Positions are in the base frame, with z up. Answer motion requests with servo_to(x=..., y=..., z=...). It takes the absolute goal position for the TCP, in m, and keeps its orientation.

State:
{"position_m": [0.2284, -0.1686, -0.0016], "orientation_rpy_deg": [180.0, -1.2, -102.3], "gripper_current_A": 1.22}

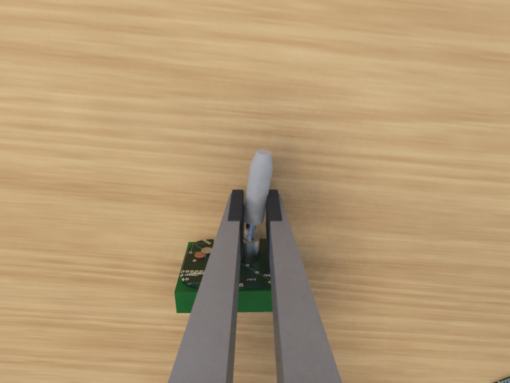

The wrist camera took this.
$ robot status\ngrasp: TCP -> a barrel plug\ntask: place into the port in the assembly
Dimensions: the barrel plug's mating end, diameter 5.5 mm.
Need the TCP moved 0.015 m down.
servo_to(x=0.2284, y=-0.1686, z=-0.0166)
